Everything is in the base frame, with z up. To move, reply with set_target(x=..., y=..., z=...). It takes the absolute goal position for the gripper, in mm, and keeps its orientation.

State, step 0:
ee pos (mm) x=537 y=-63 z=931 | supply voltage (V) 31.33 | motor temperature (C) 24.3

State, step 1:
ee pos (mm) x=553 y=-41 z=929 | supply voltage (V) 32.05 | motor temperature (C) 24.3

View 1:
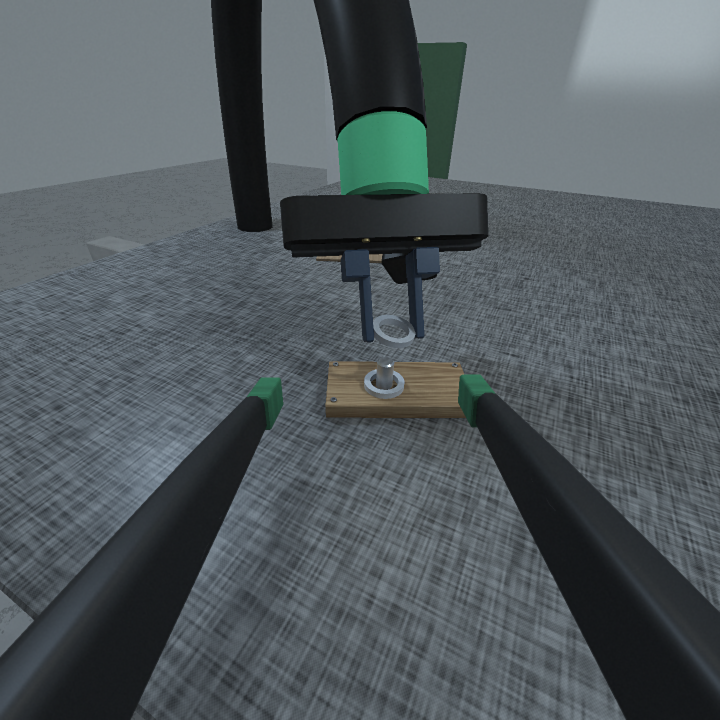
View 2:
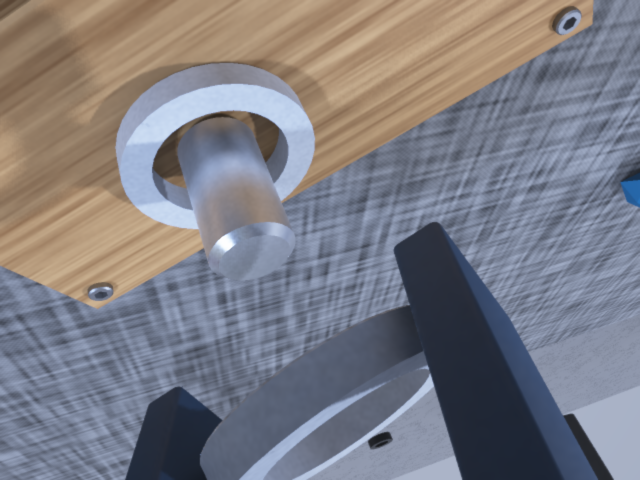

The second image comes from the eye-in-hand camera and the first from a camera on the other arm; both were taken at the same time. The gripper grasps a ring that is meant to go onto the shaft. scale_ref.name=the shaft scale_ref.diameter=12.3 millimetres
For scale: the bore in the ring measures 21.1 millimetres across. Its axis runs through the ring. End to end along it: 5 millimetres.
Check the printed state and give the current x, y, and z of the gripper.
x=553 y=-41 z=929
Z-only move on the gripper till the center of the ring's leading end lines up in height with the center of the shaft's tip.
set_target(x=553, y=-41, z=908)
